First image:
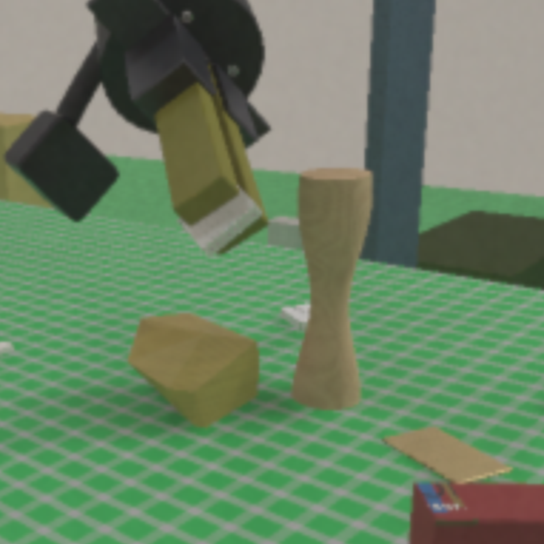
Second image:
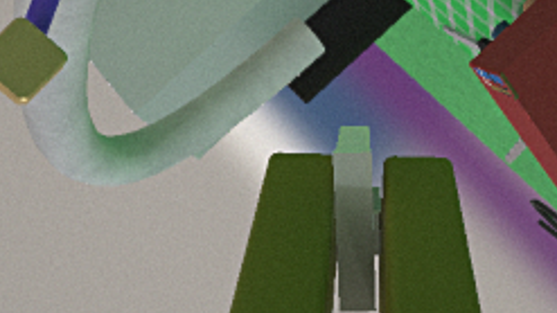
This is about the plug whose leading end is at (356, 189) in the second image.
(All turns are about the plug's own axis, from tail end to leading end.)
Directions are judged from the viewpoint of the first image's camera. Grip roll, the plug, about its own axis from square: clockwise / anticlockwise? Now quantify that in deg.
clockwise, 3.5°

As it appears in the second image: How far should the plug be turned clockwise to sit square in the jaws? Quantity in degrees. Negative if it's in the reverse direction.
3.5

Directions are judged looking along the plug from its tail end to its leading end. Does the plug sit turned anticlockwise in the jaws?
yes

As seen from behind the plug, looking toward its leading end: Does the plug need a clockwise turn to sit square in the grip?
yes
